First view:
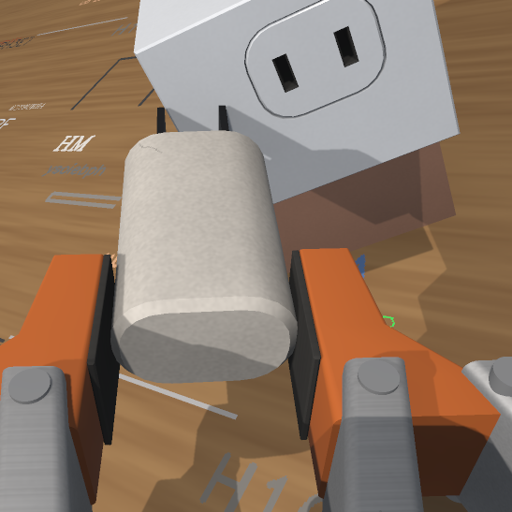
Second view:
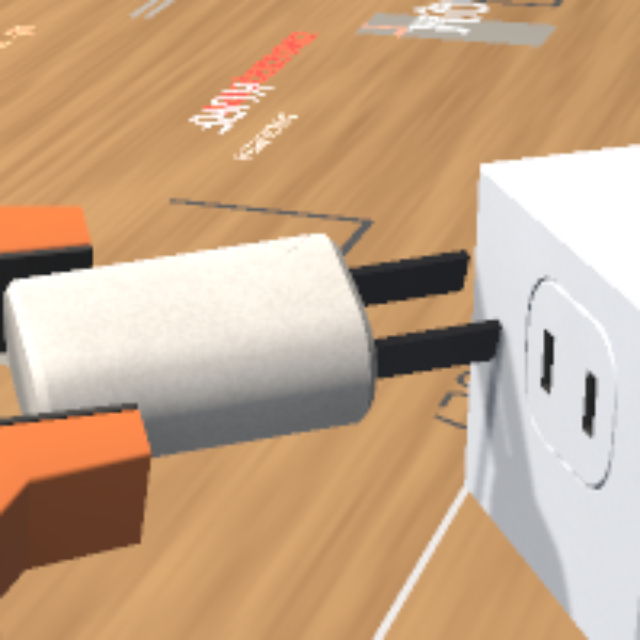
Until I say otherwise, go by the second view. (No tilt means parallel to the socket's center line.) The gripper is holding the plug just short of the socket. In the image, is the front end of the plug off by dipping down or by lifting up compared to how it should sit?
up
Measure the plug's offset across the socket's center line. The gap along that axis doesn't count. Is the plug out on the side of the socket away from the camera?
Yes
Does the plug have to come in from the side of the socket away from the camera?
Yes
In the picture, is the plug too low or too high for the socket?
It's too high in the picture.
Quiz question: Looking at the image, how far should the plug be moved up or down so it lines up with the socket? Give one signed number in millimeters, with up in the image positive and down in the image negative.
-11 mm
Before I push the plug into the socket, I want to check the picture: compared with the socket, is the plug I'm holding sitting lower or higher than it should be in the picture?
higher
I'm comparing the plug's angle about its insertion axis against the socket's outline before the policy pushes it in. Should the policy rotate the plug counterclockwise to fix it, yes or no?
Yes.
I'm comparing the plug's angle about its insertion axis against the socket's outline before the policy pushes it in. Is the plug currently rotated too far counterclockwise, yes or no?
No.
